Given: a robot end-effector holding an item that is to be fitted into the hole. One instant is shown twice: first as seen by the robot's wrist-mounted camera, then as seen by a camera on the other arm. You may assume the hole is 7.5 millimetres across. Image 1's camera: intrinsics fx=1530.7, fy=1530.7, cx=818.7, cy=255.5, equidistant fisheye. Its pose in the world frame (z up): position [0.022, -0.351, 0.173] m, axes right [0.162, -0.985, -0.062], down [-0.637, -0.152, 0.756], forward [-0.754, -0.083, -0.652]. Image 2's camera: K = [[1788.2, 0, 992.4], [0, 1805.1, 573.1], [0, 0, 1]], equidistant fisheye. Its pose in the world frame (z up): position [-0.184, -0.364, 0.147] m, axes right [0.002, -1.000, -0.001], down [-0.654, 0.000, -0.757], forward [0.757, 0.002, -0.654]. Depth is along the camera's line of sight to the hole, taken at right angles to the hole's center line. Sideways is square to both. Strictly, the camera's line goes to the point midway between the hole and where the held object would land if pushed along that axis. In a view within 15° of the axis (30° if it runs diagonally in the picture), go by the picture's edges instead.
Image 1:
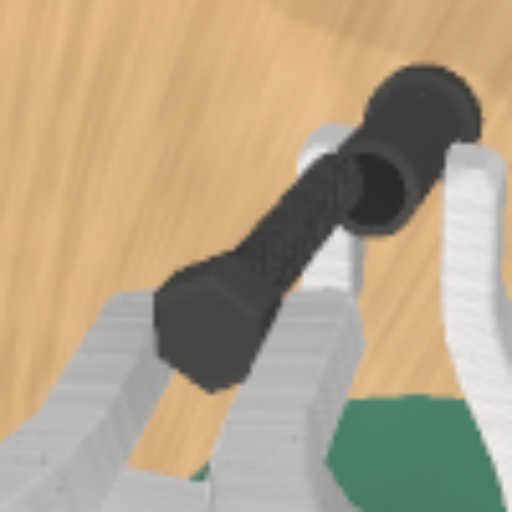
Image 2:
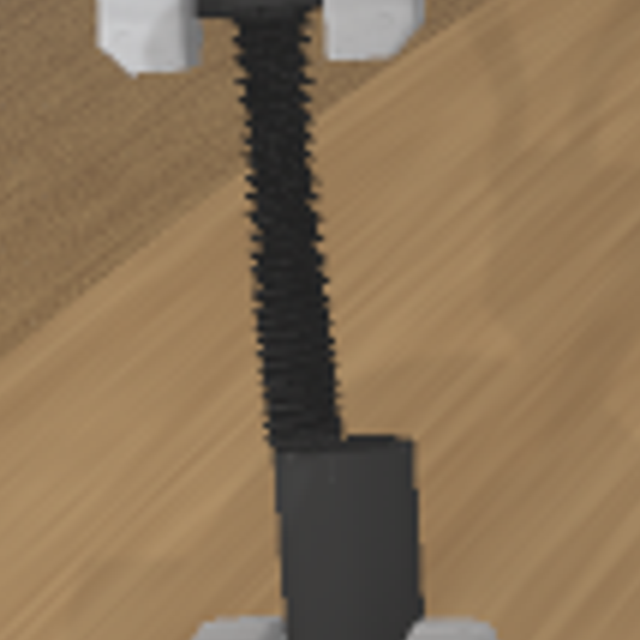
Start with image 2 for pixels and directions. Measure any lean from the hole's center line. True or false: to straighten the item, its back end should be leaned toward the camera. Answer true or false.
false
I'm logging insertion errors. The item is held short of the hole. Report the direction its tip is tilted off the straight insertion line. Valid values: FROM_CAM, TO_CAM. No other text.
FROM_CAM
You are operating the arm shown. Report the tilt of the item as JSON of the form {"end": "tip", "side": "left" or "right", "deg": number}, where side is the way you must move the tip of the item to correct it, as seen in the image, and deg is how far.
{"end": "tip", "side": "left", "deg": 3.2}
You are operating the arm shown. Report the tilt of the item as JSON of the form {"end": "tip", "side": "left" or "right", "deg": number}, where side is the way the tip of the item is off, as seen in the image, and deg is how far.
{"end": "tip", "side": "right", "deg": 3.2}
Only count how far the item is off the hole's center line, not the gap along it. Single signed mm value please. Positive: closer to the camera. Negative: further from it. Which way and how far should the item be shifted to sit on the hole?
1.9
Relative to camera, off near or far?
Far
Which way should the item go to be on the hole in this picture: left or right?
right
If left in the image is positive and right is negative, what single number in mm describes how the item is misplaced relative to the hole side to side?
+2.7 mm
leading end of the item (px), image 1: (337, 179)
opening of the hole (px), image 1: (368, 190)
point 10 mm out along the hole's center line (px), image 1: (342, 223)
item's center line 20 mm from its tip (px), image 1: (267, 262)
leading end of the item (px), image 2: (305, 438)
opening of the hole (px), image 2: (343, 444)
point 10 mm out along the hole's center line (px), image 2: (337, 298)
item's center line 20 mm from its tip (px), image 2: (279, 151)
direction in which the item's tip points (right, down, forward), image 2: [0.03, 0.96, 0.26]
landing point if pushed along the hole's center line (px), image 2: (305, 443)
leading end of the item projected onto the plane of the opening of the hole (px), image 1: (338, 178)
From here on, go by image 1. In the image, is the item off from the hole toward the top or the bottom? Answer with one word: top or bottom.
top
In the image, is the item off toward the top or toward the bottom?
Top
